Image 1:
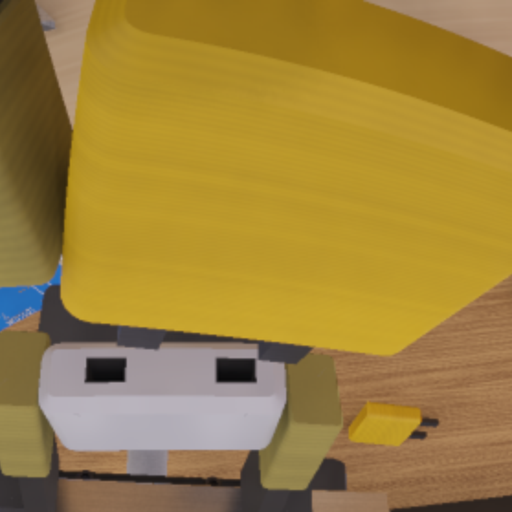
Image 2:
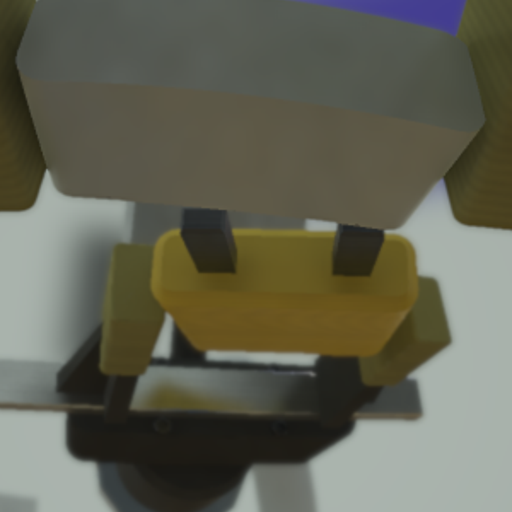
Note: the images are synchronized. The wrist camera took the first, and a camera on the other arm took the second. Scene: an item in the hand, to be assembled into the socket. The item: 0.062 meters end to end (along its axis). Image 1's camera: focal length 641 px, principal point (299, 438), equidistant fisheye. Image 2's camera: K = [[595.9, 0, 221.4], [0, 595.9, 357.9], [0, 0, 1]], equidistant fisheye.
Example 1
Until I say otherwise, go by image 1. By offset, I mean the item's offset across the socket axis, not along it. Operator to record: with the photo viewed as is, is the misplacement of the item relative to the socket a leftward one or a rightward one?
Rightward

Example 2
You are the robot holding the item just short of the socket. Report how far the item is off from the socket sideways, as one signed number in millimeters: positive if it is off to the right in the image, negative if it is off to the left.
+6.1 mm

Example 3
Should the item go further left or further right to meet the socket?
left

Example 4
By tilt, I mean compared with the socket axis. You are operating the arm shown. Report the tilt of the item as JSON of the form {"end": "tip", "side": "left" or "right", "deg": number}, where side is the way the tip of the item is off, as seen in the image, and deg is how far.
{"end": "tip", "side": "left", "deg": 12}

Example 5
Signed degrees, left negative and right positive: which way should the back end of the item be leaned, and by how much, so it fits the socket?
-12°

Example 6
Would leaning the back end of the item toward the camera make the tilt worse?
Yes

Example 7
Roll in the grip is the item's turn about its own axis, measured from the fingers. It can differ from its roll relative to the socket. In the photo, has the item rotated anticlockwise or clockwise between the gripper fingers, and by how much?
It has rotated 3° anticlockwise between the fingers.

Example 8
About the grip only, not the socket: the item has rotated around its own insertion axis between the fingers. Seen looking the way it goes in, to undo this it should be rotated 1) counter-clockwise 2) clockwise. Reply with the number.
2

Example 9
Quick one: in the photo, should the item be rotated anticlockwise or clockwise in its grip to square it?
It should be rotated clockwise in its grip.
